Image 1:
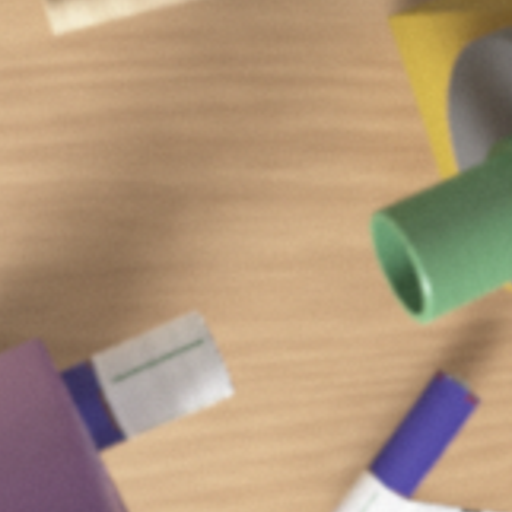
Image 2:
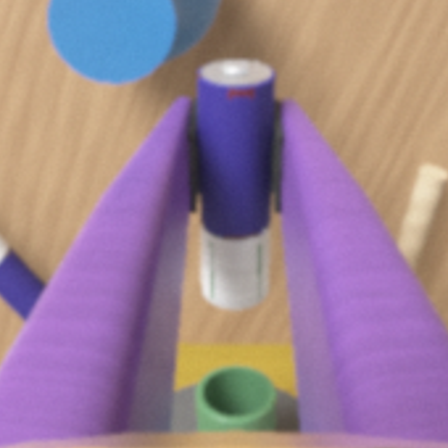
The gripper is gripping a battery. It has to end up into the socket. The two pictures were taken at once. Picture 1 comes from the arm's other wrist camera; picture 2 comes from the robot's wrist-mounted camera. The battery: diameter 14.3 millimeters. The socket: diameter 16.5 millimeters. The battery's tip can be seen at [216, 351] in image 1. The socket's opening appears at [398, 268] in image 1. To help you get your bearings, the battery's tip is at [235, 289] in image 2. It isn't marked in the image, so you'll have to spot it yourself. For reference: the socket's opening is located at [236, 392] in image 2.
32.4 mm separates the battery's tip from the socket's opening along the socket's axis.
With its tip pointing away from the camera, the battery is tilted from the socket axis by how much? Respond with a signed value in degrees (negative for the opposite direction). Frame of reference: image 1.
0

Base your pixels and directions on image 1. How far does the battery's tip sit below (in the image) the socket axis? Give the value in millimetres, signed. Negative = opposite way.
-0.2

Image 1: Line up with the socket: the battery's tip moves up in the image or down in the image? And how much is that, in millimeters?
0.2 mm down

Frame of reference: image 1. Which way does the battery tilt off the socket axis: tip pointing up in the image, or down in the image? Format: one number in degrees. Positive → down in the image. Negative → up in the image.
0
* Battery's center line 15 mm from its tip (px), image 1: [128, 390]
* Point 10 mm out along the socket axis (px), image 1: [344, 293]
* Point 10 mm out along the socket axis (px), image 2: [235, 363]
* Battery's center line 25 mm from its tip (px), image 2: [235, 190]
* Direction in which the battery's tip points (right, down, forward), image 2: [-0.02, 0.94, 0.35]
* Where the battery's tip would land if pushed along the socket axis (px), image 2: [235, 390]
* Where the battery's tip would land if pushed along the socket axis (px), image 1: [396, 267]

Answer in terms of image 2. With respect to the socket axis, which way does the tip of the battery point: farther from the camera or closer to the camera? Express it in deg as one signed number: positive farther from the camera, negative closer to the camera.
0
